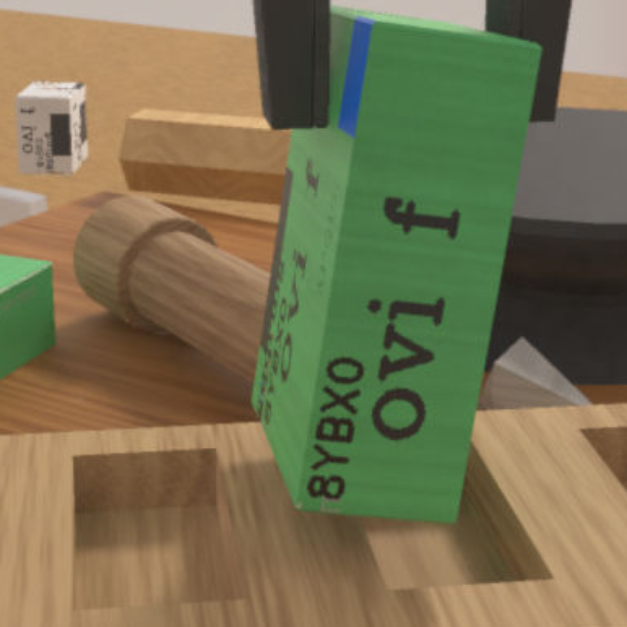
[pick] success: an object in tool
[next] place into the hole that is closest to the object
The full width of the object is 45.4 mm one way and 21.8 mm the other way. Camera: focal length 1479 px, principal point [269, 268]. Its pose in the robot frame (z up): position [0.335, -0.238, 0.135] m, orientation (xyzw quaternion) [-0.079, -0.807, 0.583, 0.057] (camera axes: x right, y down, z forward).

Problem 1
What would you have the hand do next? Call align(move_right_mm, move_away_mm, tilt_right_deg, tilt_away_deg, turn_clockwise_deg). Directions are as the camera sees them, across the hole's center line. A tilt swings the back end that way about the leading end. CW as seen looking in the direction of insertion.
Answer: align(13.1, 0.0, -8, -7, 1)
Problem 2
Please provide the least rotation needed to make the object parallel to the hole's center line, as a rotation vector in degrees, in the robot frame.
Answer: [-5, 9, 0]
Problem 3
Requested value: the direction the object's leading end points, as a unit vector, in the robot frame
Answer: [0.16, 0.08, -0.98]
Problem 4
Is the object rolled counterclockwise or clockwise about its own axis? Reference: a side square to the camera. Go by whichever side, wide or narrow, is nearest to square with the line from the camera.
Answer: counterclockwise
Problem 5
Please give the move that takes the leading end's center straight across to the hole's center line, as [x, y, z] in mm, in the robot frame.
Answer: [-12.6, 3.7, 0.0]
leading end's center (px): [343, 459]
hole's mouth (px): [432, 504]
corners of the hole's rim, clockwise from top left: [330, 441], [468, 434], [554, 579], [387, 590]
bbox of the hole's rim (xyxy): [330, 434, 554, 590]
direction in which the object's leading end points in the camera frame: [-0.14, 0.97, 0.20]
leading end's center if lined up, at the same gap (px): [433, 463]
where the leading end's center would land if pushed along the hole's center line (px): [343, 500]
